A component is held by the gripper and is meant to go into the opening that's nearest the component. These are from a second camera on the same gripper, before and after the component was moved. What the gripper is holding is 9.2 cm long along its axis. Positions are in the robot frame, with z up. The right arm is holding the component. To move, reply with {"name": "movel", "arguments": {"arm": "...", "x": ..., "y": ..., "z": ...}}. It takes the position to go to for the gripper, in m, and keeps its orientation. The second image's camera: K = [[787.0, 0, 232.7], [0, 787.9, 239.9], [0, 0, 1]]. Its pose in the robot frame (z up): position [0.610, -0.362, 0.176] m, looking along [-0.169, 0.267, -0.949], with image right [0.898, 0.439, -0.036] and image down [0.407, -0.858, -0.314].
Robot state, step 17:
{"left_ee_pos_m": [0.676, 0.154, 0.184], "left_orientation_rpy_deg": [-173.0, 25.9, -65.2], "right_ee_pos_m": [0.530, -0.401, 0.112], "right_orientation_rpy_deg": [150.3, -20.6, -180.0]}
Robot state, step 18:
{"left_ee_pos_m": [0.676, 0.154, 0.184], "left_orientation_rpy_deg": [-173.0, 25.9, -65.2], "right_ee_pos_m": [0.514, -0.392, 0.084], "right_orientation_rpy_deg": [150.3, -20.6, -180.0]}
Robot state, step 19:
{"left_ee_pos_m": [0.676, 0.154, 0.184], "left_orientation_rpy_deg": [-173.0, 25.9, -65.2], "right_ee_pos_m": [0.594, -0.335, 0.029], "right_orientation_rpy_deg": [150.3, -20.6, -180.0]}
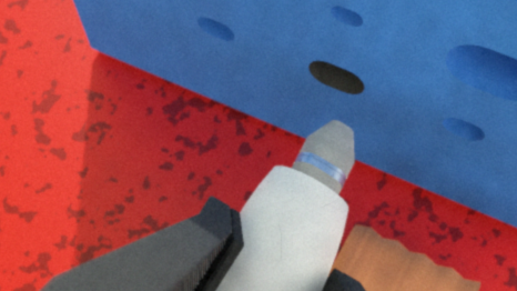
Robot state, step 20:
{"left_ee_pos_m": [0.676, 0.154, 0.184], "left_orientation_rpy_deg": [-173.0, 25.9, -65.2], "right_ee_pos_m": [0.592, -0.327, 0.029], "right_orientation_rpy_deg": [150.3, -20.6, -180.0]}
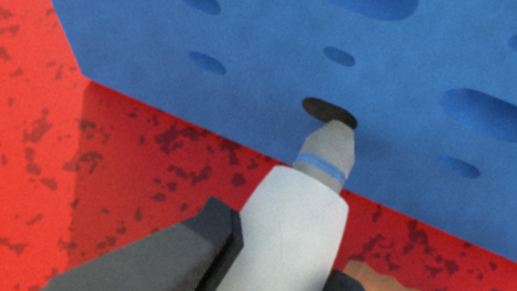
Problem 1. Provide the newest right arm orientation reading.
[150.3, -20.6, -180.0]
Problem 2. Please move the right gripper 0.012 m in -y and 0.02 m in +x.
{"name": "movel", "arguments": {"arm": "right", "x": 0.612, "y": -0.339, "z": 0.029}}
